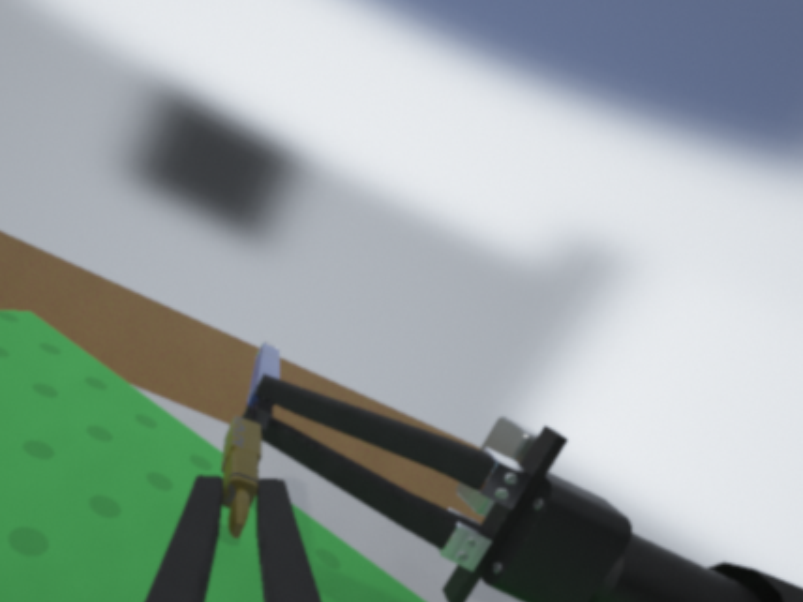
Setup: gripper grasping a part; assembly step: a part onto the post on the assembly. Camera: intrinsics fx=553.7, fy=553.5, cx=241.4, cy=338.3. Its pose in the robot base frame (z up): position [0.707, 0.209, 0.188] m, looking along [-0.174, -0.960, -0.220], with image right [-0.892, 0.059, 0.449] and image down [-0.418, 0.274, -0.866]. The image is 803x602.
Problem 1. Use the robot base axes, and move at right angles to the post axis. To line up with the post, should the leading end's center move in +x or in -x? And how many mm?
-x, 5.9 mm

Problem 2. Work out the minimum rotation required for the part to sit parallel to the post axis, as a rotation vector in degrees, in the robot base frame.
[4, -1, -5]

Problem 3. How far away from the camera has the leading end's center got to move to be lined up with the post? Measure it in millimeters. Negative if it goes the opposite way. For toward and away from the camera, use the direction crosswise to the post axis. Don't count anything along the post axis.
-1.2

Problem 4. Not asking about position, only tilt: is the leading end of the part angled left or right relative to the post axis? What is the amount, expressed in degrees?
Left, 3.3°

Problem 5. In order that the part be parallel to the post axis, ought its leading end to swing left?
No

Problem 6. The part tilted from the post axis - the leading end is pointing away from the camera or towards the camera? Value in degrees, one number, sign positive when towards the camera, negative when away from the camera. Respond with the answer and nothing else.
5.5

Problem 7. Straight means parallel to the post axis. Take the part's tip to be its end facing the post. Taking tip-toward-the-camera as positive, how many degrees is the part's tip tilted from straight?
5.5 degrees

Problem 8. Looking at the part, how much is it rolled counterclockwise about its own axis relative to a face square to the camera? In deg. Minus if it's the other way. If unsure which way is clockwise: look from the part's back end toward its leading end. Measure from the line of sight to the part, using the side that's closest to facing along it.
-18.8

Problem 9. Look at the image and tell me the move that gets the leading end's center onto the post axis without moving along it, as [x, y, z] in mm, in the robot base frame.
[-5.9, 0.8, 3.3]

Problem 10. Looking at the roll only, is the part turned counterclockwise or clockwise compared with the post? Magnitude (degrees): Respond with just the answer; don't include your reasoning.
Counterclockwise, 3.7°

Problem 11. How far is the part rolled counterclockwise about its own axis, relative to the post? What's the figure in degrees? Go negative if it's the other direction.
3.7

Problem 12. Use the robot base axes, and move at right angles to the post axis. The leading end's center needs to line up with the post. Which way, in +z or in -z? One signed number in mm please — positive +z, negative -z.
3.3

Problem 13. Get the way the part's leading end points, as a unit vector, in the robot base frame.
[-0.07, -1.00, 0.05]

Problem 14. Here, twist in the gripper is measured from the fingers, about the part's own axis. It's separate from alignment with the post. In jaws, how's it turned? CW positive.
+18.8°

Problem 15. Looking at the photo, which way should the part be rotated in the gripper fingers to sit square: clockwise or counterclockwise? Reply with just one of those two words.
counterclockwise

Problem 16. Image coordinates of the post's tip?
[261, 418]

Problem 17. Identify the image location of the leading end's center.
[242, 432]

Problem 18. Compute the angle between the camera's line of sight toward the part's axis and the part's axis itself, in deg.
26.1°

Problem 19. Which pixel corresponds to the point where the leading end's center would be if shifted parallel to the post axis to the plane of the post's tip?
[245, 418]

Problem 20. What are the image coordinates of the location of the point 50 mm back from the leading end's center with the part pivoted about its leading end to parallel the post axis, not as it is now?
[231, 489]
